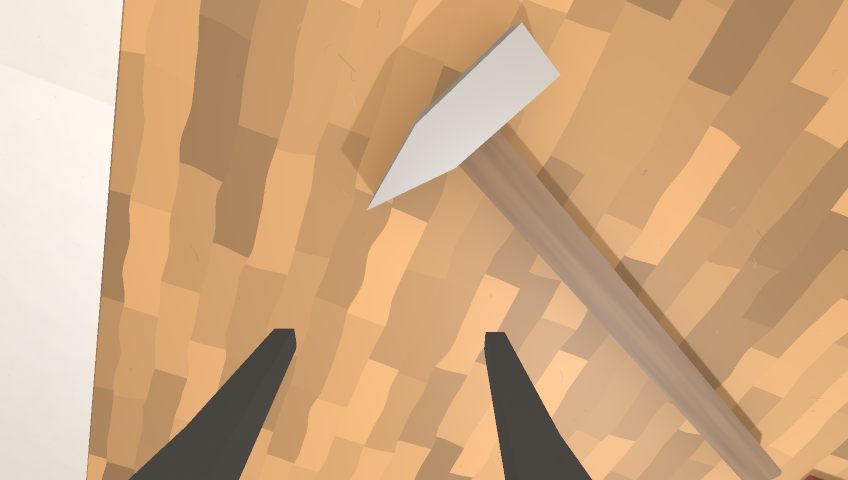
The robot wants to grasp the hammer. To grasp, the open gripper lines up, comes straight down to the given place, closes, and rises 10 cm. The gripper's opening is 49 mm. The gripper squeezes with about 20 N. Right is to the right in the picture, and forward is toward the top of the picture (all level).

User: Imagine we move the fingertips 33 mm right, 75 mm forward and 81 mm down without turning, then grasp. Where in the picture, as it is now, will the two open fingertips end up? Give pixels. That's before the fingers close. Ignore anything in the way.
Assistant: (427, 34) and (562, 35)

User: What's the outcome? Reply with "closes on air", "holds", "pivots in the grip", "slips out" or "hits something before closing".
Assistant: slips out

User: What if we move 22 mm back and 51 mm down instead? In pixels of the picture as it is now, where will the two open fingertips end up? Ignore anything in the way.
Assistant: (343, 303) and (467, 305)

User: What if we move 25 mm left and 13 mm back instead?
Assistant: (210, 375) and (389, 379)

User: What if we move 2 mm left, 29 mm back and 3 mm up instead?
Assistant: (298, 425) and (472, 429)

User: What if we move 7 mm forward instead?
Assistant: (292, 315) and (486, 318)

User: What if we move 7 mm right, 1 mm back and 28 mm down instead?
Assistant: (343, 285) and (495, 287)

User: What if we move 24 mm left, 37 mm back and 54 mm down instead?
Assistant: (289, 329) and (406, 331)

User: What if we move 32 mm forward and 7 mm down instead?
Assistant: (288, 212) and (489, 215)

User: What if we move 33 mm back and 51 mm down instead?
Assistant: (344, 325) and (465, 327)
